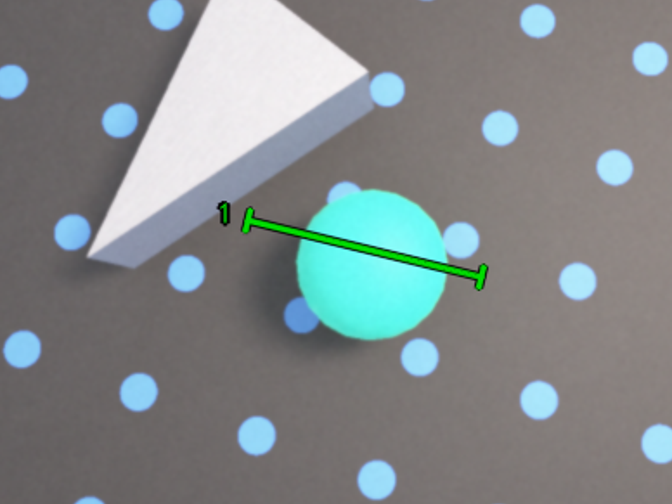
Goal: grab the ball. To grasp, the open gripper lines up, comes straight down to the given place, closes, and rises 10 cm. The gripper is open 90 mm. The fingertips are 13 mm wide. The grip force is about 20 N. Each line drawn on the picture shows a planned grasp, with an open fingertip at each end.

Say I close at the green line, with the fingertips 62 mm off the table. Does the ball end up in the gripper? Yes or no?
No
